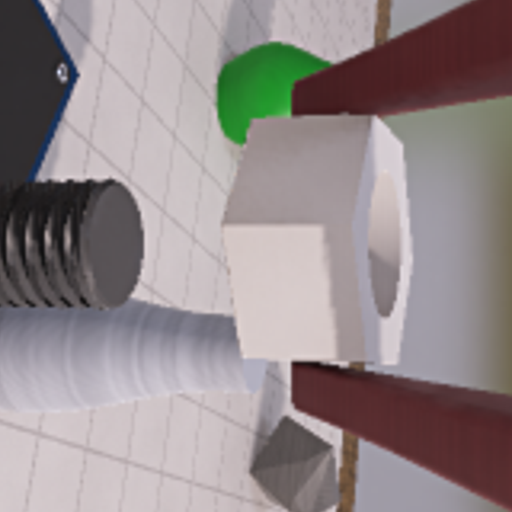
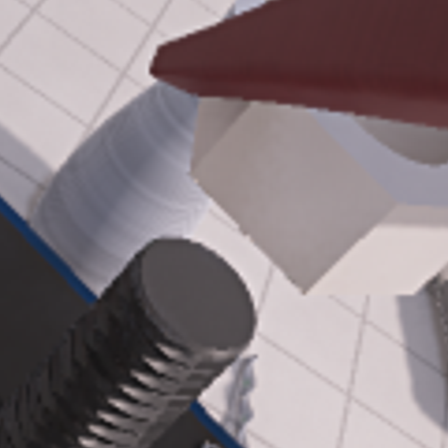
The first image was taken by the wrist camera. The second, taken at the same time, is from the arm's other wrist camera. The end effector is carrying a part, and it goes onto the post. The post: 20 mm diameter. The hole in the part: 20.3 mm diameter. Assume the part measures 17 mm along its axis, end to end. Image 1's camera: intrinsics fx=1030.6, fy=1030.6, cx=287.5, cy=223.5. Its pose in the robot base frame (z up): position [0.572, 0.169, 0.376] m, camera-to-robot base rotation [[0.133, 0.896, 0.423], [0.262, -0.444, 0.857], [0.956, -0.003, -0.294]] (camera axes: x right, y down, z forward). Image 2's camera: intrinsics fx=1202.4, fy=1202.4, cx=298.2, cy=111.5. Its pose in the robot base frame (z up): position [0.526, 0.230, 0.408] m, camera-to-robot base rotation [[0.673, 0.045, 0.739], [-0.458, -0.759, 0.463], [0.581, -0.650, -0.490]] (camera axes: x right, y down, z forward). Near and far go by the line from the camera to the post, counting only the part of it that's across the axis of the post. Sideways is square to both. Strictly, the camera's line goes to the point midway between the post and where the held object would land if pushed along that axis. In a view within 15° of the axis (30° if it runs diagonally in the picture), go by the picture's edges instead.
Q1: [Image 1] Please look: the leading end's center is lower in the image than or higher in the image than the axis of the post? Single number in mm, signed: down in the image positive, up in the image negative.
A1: 0
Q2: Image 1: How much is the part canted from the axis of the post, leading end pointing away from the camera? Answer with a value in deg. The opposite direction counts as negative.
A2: 1
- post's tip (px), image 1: (118, 244)
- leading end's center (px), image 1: (268, 244)
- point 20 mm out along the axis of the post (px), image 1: (244, 244)
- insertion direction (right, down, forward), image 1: [-0.96, 0.00, 0.29]
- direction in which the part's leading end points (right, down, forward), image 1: [-0.95, 0.01, 0.31]
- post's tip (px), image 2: (199, 292)
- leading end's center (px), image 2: (305, 186)
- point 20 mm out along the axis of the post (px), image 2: (286, 199)
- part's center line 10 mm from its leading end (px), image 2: (354, 134)
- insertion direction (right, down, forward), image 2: [-0.58, 0.65, 0.49]
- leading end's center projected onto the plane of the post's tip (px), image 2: (199, 297)
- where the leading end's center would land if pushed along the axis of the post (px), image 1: (115, 244)
